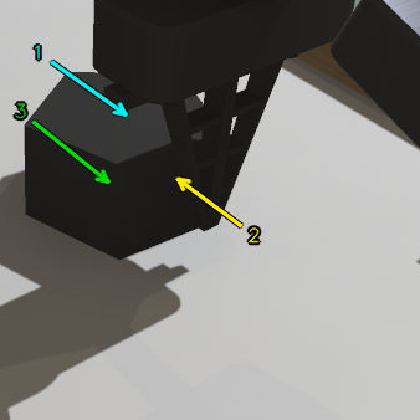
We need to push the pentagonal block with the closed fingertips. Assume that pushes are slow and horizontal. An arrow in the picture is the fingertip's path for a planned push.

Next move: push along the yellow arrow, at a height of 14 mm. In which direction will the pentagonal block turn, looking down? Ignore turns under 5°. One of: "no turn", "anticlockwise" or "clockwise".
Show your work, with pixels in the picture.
The push goes from (240, 225) to (178, 179).
In the picture, it goes mostly left.
The center of mass is at (121, 157). Projected to the push's height, it's at (121, 171).
The push's line passes above the center of mass.
Pushing left, above the center of mass, turns it counterclockwise.
Answer: anticlockwise
